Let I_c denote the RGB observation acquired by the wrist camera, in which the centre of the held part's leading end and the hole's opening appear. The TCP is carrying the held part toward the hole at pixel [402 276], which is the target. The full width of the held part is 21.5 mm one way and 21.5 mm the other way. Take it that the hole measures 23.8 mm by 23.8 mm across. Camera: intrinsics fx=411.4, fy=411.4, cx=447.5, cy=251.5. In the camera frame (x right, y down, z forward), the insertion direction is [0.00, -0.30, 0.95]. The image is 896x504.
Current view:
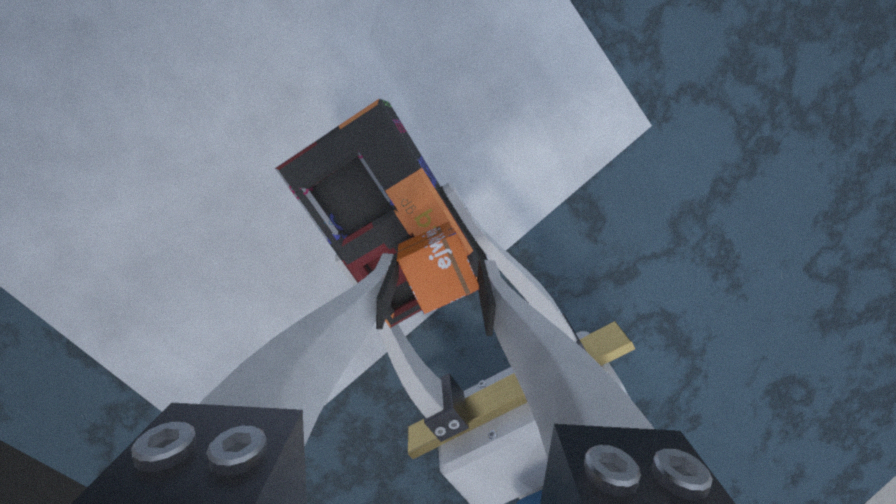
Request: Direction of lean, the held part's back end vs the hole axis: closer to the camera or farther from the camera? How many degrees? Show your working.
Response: Leading end at (434, 256)
20 mm back along its center line: (438, 270)
If it were straight, that would be at (432, 274)
The difference has a component of 5.2 px closer to the camera
At about 2.68 px/mm, that's 5.2 / 2.68 = 1.9 mm
Its back end leans asin(1.9 / 20) = 5° that way, so its leading end points farther from the camera
=> closer, 5°
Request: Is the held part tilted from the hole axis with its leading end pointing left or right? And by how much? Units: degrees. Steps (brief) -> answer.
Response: Leading end at (434, 256)
20 mm back along its center line: (438, 270)
If it were straight, that would be at (432, 274)
The difference has a component of 4.6 px right
At about 2.85 px/mm, that's 4.6 / 2.85 = 1.6 mm
Its back end leans asin(1.6 / 20) = 5° that way, so its leading end points left
=> left, 5°
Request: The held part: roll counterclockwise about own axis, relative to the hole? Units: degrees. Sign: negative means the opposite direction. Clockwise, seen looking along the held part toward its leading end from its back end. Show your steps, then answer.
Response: Across its leading end, its midline runs from (410, 268) to (459, 245)
Matched to the hole, that would run from (411, 271) to (457, 242)
So it's rolled about 8° clockwise
=> -8
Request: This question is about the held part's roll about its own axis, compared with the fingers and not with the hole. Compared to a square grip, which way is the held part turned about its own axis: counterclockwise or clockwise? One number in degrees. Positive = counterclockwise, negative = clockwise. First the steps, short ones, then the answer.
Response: Across its leading end, its midline runs from (410, 268) to (459, 245)
Square in the fingers, that would run from (407, 255) to (461, 258)
So it's rolled about 28° counterclockwise
=> 28
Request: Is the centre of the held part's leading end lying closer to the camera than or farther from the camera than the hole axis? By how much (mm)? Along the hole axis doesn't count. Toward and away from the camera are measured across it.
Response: closer, 11.9 mm
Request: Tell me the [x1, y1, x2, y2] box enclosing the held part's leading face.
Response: [398, 221, 469, 291]
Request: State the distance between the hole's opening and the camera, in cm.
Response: 17.0 cm
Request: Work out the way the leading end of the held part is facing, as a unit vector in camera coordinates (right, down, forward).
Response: [-0.10, -0.22, 0.97]
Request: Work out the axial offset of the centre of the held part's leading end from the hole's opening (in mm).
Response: 2.1 mm
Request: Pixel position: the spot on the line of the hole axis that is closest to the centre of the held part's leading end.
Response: (401, 278)
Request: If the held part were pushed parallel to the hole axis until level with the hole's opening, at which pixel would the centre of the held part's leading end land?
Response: (434, 255)
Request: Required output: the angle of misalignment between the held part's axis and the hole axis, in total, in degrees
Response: 7°
